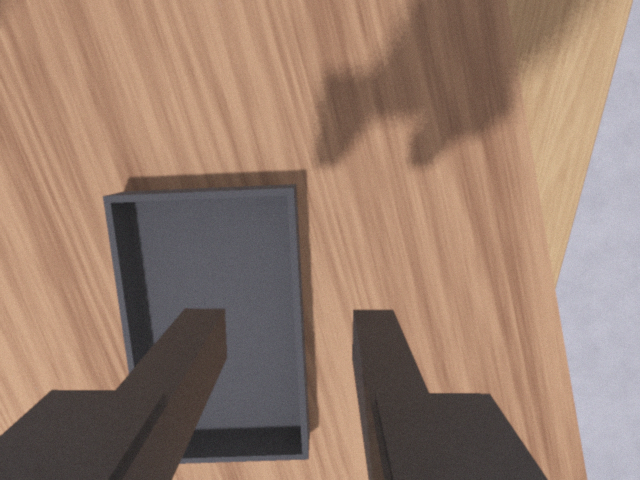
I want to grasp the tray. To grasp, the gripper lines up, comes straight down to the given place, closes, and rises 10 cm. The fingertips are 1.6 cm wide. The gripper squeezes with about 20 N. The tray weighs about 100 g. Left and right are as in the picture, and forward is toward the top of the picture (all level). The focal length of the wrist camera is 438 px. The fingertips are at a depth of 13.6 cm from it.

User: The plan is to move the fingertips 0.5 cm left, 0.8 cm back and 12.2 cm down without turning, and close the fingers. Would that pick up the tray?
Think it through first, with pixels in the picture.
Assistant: Open fingertips: (263, 259) and (330, 260)
Their height above the table: 3.0 cm
Way in: clear.
Between the pads: nothing. They close 0.3 cm short of it.
Answer: No

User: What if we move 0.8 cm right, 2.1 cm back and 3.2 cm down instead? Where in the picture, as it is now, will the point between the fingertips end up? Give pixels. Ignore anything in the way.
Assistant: (315, 349)
